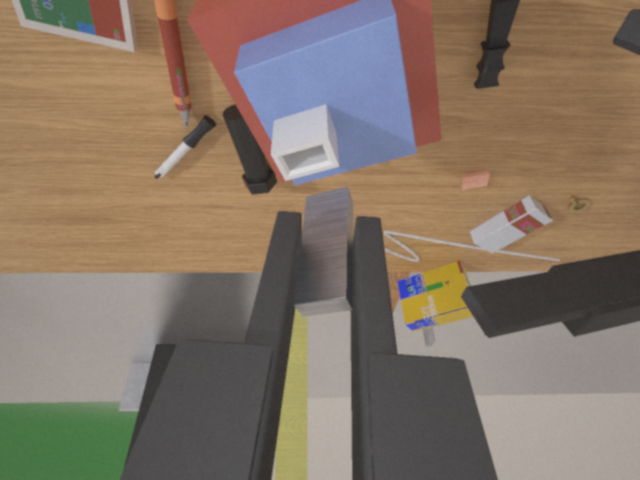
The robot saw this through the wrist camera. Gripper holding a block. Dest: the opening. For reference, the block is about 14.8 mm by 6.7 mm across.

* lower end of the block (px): (329, 198)
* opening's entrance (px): (305, 160)
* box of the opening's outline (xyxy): [282, 147, 328, 173]
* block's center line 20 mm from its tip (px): (327, 241)
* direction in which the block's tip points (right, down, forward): [0.06, -0.75, 0.66]
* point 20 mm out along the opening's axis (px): (305, 199)
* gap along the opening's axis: 19.1 mm
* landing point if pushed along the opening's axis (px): (327, 161)
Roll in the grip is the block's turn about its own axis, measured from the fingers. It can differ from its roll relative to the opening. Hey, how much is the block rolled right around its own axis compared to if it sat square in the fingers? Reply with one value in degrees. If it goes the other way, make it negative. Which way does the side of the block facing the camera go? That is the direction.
-22
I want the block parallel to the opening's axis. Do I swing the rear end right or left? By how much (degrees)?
5° right
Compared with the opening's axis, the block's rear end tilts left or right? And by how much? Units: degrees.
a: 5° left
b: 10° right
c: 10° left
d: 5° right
a
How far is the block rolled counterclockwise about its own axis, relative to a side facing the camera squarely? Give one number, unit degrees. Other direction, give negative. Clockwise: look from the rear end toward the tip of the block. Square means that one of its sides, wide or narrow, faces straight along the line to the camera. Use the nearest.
22
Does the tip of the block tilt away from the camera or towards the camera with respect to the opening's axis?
away
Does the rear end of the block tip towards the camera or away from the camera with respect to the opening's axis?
towards
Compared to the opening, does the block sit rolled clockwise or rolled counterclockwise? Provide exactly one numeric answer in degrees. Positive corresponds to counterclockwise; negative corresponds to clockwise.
2
